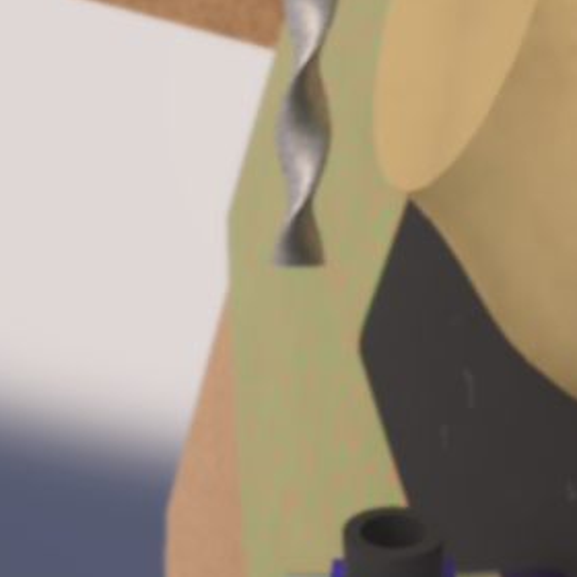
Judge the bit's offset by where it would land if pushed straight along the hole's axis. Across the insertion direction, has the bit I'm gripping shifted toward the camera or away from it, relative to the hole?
It has shifted away from the camera.

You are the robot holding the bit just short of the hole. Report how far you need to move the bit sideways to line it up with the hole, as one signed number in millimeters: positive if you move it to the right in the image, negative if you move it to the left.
+10 mm

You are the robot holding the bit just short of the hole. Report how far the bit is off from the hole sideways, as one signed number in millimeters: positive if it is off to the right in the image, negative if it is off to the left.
-10 mm

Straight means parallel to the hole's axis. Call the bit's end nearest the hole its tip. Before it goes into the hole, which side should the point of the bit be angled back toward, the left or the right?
It should be angled back toward the right.

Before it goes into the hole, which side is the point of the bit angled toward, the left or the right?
It's angled toward the left.

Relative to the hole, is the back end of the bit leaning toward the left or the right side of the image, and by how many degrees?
Toward the right side, 2.6 degrees
